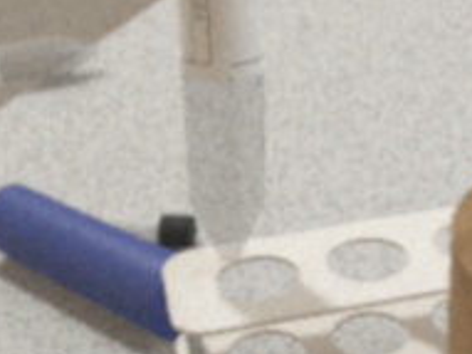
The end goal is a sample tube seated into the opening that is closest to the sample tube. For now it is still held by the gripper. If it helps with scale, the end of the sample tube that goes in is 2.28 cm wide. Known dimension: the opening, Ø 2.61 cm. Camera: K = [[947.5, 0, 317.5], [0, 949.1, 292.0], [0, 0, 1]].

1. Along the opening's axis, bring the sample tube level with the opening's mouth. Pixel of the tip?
(230, 266)

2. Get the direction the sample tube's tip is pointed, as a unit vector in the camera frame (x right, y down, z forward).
[-0.01, 0.88, 0.48]

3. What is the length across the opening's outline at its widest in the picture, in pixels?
85 px

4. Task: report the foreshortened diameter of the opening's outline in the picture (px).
46 px

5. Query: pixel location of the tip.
(230, 259)

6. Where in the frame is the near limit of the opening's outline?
(261, 301)

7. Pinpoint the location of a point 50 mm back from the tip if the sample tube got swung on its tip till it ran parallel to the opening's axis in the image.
(210, 109)

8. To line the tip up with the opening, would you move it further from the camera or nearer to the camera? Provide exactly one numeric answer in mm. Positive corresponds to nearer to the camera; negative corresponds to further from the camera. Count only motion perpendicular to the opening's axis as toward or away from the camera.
+8.3

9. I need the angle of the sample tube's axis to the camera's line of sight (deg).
63°

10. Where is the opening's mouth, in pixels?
(257, 277)

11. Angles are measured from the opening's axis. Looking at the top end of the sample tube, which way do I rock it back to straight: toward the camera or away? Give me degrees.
Toward the camera, 5°

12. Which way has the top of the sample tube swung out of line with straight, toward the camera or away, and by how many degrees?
Away from the camera, 5°

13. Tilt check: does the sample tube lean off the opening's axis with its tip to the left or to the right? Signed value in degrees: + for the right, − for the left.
-5

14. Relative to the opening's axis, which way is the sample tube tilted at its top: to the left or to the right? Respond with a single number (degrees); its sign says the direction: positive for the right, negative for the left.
+5

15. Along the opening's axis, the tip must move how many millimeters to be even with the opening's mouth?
2.7 mm

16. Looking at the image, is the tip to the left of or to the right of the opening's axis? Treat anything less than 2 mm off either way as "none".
Left

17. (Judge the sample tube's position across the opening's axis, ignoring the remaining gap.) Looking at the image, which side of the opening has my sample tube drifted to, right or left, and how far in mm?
Left, 7.8 mm

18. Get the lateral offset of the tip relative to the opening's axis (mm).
11.4 mm
